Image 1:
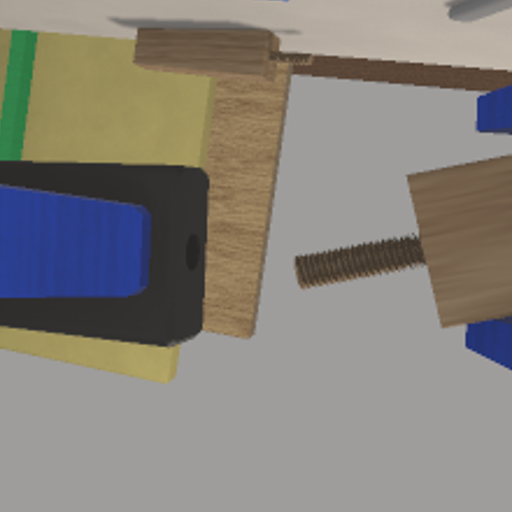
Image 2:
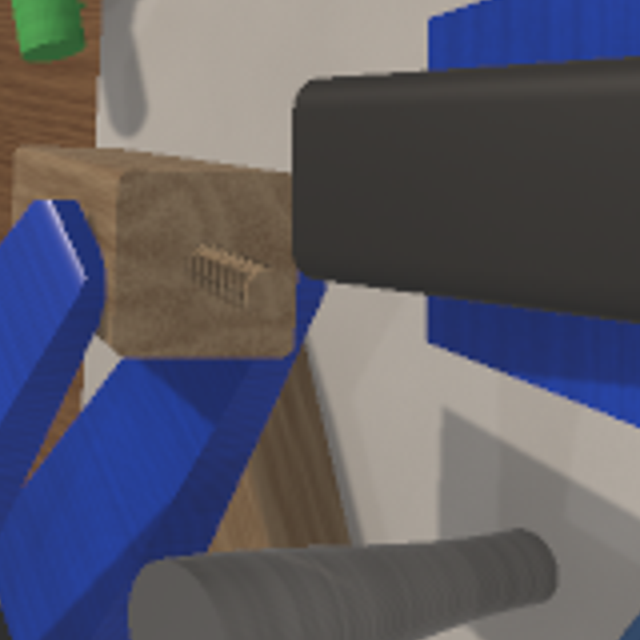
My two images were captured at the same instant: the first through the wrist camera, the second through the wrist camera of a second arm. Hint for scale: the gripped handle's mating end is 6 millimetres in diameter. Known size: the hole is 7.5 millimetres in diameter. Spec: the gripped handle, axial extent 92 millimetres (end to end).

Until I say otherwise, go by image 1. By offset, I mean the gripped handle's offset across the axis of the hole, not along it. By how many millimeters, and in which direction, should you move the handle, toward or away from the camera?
13.2 mm away from the camera
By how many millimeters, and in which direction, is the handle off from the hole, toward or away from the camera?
13.2 mm toward the camera
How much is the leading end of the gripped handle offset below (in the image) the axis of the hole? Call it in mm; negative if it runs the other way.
2.4
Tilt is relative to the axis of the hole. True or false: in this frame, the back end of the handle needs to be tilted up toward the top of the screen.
False
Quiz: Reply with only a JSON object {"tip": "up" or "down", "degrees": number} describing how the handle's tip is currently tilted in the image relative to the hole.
{"tip": "down", "degrees": 15}
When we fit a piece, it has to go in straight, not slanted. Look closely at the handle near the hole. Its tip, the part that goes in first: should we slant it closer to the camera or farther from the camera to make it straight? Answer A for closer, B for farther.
B
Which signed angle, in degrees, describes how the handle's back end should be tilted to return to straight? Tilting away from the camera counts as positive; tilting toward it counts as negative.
-3°
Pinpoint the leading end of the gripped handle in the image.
[298, 273]
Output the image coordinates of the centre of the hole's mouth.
[192, 251]
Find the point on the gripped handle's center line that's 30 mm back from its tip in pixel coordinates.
[489, 236]
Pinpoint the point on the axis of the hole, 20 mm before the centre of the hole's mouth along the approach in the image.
[295, 259]
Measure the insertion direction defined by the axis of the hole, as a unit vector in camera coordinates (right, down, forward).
[-0.91, -0.05, 0.42]
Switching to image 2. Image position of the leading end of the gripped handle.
[270, 293]
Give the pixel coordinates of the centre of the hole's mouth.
[442, 175]
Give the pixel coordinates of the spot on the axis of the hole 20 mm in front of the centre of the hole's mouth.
[304, 171]
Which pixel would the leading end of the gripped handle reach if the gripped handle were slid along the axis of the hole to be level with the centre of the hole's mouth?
[430, 319]
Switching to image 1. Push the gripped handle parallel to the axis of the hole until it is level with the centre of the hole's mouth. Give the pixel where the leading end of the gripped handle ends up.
[165, 262]
